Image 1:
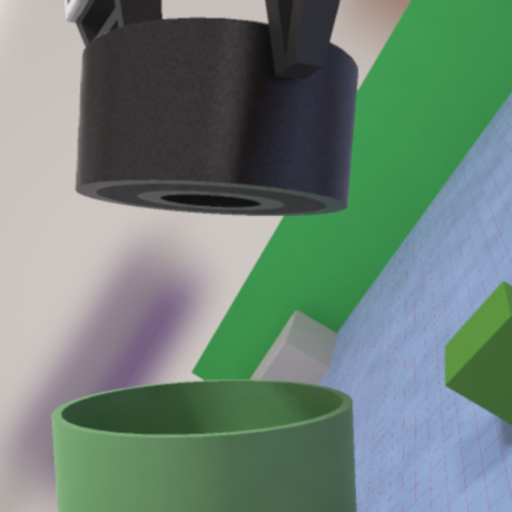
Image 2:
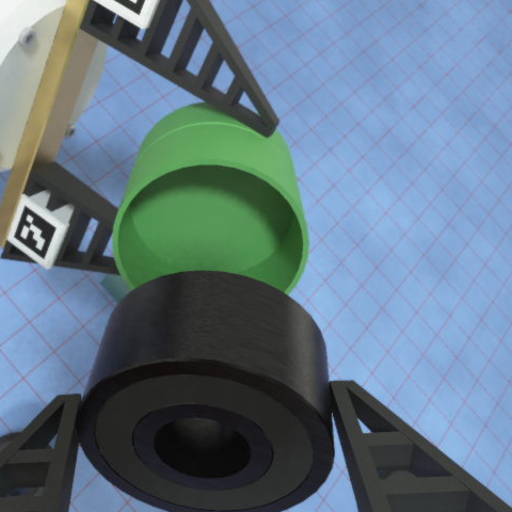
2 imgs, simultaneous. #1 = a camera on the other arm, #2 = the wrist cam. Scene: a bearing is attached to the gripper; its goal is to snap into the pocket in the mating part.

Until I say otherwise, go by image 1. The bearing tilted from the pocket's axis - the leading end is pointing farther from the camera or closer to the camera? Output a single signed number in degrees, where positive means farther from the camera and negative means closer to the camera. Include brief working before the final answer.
If it were straight, the bearing would be seen about 98° from end-on
It's seen about 96° from end-on
Its rear end leans 98 - 96 = 2° closer to the camera, so its leading end points farther from the camera
So: 2
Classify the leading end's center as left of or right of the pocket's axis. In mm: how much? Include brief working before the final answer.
Leading end at (210, 201), pocket at (201, 402)
Gap along the axis ≈ 29.8 mm
Pushed straight in, it lands at (220, 397)
Its miss has a component of 18.9 px right
Scale that way ≈ 6.65 px/mm
Offset = 18.9 / 6.65 = 2.8 mm
So: 2.8 mm right
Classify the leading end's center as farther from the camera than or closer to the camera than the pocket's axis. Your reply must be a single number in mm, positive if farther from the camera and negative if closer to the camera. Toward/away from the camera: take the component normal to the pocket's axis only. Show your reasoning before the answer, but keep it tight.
Image 1: leading end at (210, 201), pocket at (201, 402)
Image 2: leading end at (213, 356), pocket at (209, 248)
Let g be the gap along the axis, d the offset away from image 1's camera, and s the offset to the right in image 1
s ≈ 2.8 mm
In image 1 it looks 29.9 mm out along the axis: 0.98 g + 0.18 d = 29.9
In image 2 it looks 1.8 mm across the axis (right is positive): 0.92 d - 0.39 s = 1.8
Solving: g = 29.9 mm, d = 3.1 mm
So: 3.1
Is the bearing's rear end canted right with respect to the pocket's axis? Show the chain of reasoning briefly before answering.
Leading end at (210, 201)
10 mm back along its center line: (215, 133)
If it were straight, that would be at (207, 134)
The difference has a component of 7.7 px right
At about 6.69 px/mm, that's 7.7 / 6.69 = 1.2 mm
Its rear end leans asin(1.2 / 10) = 7° that way, so its leading end points left
So: yes
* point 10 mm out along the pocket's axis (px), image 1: (198, 334)
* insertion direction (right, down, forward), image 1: [0.05, 1.00, 0.05]
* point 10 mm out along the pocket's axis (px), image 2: (207, 274)
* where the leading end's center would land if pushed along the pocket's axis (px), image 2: (216, 263)
